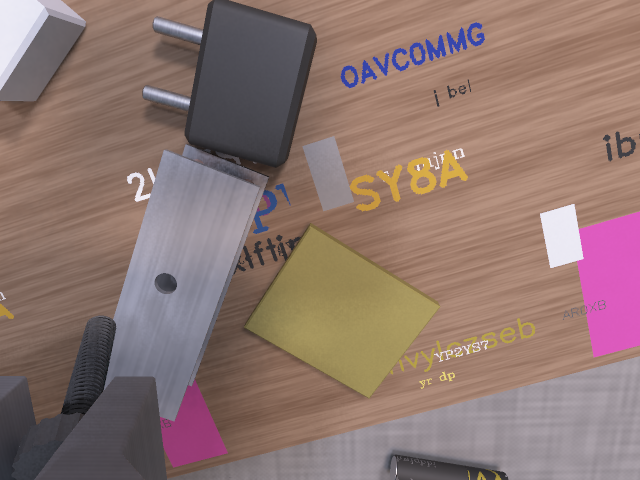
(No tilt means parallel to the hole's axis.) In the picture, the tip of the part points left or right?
left
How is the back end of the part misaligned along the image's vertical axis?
Tilted down
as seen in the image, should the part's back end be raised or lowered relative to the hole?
it should be raised.
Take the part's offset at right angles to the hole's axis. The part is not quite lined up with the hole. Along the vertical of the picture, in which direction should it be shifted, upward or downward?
Downward
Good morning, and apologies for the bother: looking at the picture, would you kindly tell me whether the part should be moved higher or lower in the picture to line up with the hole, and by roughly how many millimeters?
Lower, by 6 mm
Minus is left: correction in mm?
-1 mm
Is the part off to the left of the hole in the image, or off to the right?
It's off to the right.
